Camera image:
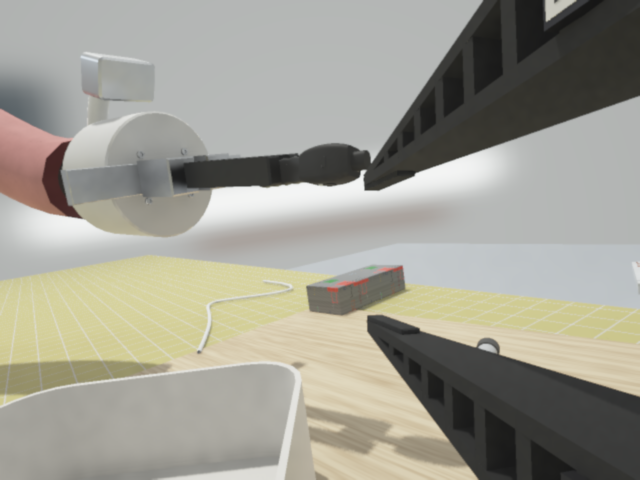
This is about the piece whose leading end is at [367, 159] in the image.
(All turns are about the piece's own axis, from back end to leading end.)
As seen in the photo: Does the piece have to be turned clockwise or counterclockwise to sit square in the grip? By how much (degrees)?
16 deg counterclockwise

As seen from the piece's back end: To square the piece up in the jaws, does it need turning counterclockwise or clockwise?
clockwise

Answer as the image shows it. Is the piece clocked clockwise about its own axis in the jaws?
yes
